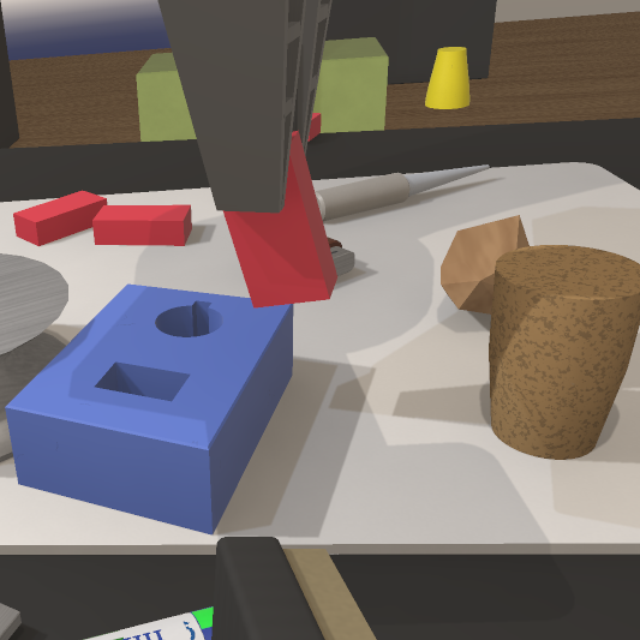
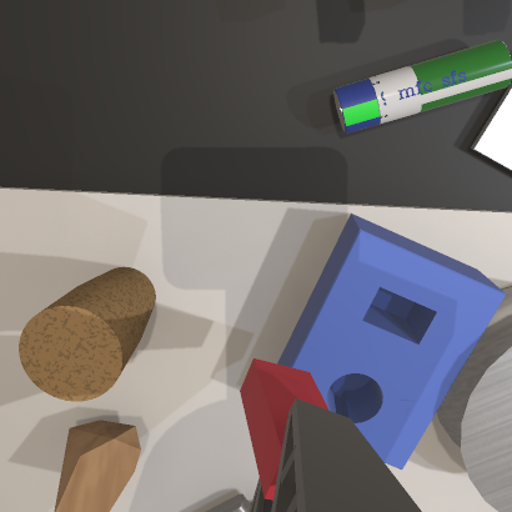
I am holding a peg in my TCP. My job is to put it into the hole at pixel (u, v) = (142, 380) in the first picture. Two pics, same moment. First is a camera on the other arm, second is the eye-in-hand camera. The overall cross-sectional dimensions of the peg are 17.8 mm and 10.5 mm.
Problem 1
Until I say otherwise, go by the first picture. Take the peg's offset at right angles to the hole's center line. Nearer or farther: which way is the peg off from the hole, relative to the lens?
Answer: Farther
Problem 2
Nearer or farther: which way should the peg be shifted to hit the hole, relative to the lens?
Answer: Nearer
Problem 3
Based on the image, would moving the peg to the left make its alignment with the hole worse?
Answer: No
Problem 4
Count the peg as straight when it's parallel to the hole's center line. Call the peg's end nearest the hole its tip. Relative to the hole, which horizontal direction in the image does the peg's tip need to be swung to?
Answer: Left
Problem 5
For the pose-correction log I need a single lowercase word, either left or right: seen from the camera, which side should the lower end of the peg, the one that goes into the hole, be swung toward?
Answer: left
